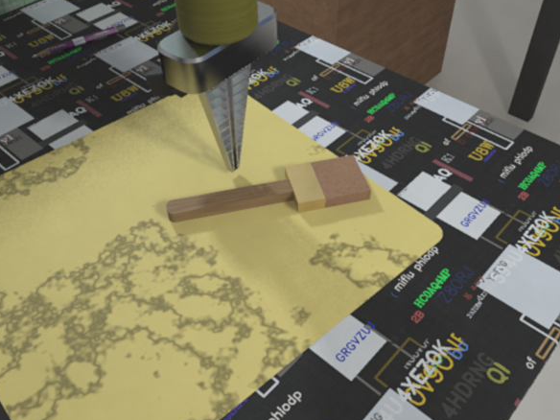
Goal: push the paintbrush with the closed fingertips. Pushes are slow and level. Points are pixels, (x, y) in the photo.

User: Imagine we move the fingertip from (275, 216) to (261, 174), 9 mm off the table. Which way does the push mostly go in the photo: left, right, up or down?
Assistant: up

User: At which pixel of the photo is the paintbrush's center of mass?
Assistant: (289, 189)

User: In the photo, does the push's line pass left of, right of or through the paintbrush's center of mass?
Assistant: Left of it

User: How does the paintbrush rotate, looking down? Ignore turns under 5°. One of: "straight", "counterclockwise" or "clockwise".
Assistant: clockwise
